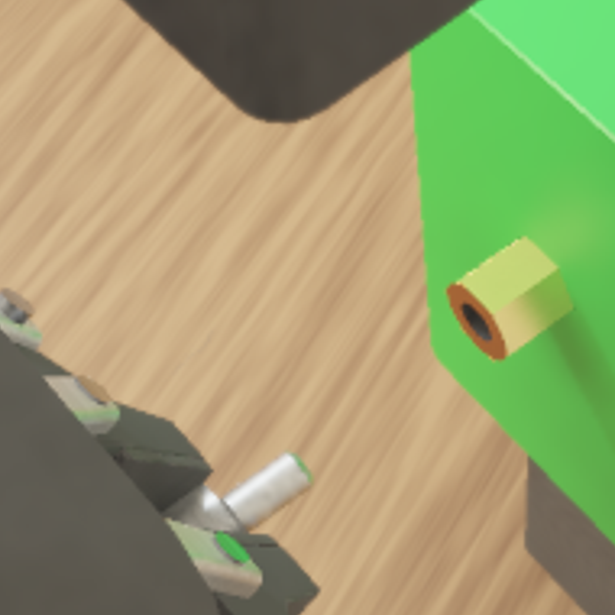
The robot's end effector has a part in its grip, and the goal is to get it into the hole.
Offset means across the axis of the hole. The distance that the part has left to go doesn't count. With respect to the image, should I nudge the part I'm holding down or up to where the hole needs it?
up

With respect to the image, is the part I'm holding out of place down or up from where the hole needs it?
down

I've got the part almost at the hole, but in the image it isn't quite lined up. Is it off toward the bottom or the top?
bottom
